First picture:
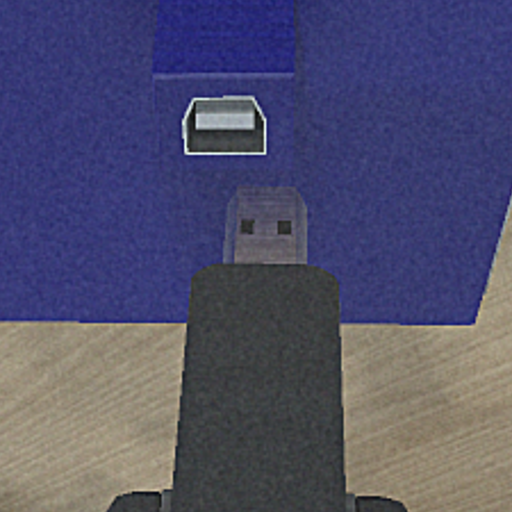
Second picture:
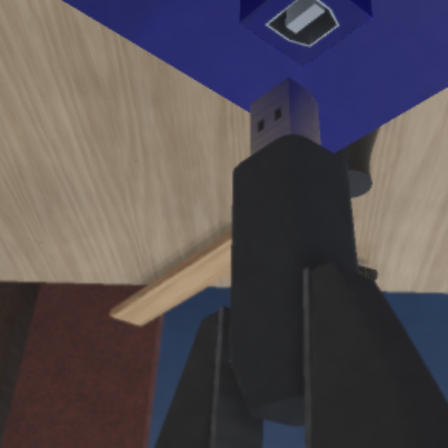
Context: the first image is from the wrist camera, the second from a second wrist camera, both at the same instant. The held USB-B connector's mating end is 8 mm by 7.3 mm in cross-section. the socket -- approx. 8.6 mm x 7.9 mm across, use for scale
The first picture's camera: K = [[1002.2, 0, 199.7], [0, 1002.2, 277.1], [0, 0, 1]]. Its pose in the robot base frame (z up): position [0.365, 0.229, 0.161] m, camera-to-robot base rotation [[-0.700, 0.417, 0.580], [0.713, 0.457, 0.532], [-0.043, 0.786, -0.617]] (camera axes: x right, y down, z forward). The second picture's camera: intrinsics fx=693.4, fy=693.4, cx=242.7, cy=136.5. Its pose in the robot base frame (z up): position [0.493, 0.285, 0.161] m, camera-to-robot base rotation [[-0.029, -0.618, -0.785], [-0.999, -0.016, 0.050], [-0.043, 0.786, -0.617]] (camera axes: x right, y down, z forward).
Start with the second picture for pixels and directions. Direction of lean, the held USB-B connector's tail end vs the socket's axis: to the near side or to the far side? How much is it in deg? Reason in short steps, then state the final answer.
Leading end at (286, 100)
30 mm back along its center line: (294, 287)
If it were straight, that would be at (285, 286)
The difference has a component of 1.1 px to the far side
At about 3.7 px/mm, that's 1.1 / 3.7 = 0.3 mm
Its tail end leans asin(0.3 / 30) = 1° that way, so its leading end points to the near side
So: far side, 1 deg
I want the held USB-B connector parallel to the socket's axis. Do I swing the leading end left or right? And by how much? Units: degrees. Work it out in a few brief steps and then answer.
Leading end at (286, 100)
30 mm back along its center line: (294, 287)
If it were straight, that would be at (285, 286)
The difference has a component of 9.0 px right
At about 8.26 px/mm, that's 9.0 / 8.26 = 1.1 mm
Its tail end leans asin(1.1 / 30) = 2° that way, so its leading end points left
So: right, 2 deg
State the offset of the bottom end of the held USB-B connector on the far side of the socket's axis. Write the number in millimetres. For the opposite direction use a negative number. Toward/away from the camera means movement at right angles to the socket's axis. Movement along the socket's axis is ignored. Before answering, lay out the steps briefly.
The second picture: leading end at (286, 100), socket at (305, 22)
The first picture: leading end at (266, 210), socket at (224, 126)
Let g be the gap along the axis, d the offset away from the second picture's camera, and s the offset to the right in the second picture
s ≈ -2.9 mm
In the second picture it looks 11.3 mm out along the axis: 0.67 g + 0.74 d + 0.01 s = 11.3
In the first picture it looks 8.2 mm out along the axis: 0.69 g - 0.54 d - 0.49 s = 8.2
Solving: g = 12.8 mm, d = 3.8 mm
So: +3.8
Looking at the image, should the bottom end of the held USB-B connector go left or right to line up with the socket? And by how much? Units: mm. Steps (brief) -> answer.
Leading end at (286, 100), socket at (305, 22)
Gap along the axis ≈ 12.8 mm
Pushed straight in, it lands at (287, 40)
Its miss has a component of 18.3 px left
Scale that way ≈ 6.38 px/mm
Offset = 18.3 / 6.38 = 2.9 mm
So: right, 2.9 mm
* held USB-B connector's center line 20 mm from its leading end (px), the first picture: (262, 374)
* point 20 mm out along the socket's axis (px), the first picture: (218, 269)
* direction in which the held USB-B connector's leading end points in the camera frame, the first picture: [0.06, -0.77, 0.64]
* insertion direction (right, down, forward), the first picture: [0.04, -0.79, 0.62]
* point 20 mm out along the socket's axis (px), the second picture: (307, 122)
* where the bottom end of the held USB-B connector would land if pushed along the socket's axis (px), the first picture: (267, 122)
